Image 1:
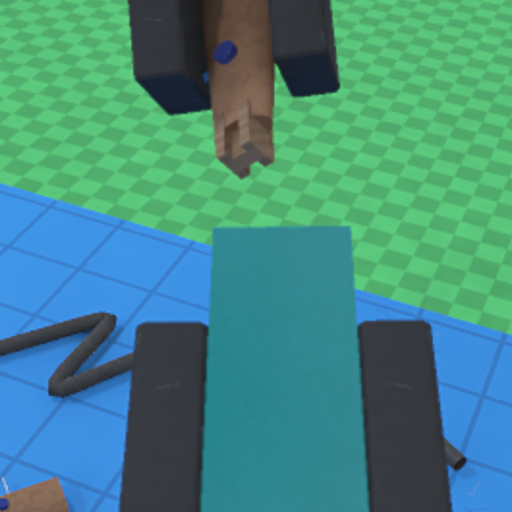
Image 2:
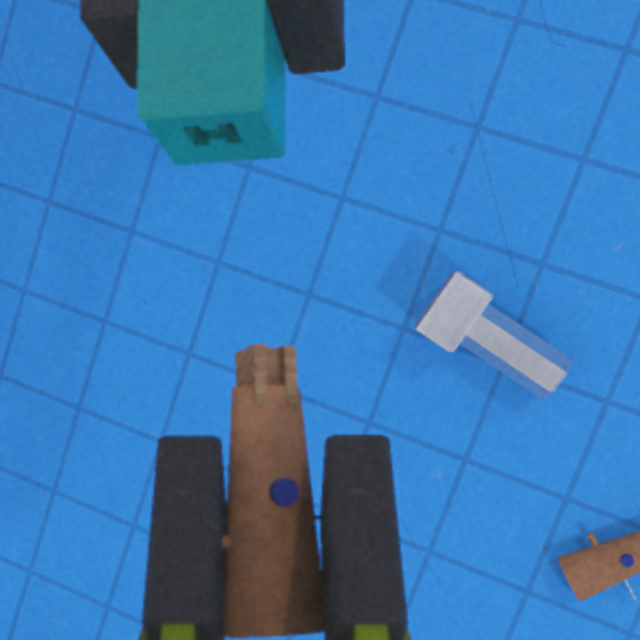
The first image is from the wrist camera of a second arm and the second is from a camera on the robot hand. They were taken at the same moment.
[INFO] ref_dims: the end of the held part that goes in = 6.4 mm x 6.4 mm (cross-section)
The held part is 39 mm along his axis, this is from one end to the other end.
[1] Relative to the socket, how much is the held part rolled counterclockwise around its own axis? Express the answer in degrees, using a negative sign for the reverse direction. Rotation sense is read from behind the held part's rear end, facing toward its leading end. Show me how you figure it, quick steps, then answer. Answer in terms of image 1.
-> Across its leading end, its midline runs from x=228, y=169 to x=262, y=151
Matched to the socket, that would run from x=223, y=161 to x=266, y=159
So it's rolled about 35° clockwise
Answer: -35

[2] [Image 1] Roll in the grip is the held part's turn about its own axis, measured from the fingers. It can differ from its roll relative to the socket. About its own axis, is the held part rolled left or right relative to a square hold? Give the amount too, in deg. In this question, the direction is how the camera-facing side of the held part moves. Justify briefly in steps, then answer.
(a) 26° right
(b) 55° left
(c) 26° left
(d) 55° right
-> Across its leading end, its midline runs from x=228, y=169 to x=262, y=151
Square in the fingers, that would run from x=224, y=163 to x=266, y=157
So it's rolled about 26° left
Answer: c

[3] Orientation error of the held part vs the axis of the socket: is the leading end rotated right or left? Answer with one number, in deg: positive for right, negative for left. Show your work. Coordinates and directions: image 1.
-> Leading end at x=245, y=160
30 mm back along its center line: x=240, y=28
If it were straight, that would be at x=247, y=32
The difference has a component of 7.1 px left
At about 5.99 px/mm, that's 7.1 / 5.99 = 1.2 mm
Its rear end leans asin(1.2 / 30) = 2° that way, so its leading end points right
Answer: 2

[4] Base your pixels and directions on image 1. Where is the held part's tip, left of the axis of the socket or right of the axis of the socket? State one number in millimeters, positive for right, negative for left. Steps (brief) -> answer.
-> Leading end at x=245, y=160, socket at x=281, y=260
Gap along the axis ≈ 27.8 mm
Pushed straight in, it lands at x=242, y=308
Its miss has a component of 38.6 px left
Scale that way ≈ 7.67 px/mm
Offset = 38.6 / 7.67 = 5.0 mm
Answer: -5.0

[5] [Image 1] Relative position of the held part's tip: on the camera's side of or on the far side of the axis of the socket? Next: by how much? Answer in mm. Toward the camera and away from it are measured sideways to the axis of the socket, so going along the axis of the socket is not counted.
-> far side, 10.1 mm

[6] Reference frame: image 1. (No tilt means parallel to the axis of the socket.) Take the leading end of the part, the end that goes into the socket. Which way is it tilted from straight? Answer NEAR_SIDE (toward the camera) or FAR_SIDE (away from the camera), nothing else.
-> FAR_SIDE

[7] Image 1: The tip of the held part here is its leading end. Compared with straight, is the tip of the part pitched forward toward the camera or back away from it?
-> The tip is pitched back away from the camera.
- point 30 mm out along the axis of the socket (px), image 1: x=279, y=100
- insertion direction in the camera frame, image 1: [-0.02, 0.77, -0.63]
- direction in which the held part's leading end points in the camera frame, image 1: [0.02, 0.79, -0.61]
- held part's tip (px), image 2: x=265, y=349
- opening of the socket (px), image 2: x=213, y=134
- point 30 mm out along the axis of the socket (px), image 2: x=212, y=354
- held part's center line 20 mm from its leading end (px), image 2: x=270, y=492
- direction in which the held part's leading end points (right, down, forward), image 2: [-0.03, -0.99, 0.17]
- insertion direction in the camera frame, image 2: [0.00, -0.99, 0.13]
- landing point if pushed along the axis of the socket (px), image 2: x=264, y=158
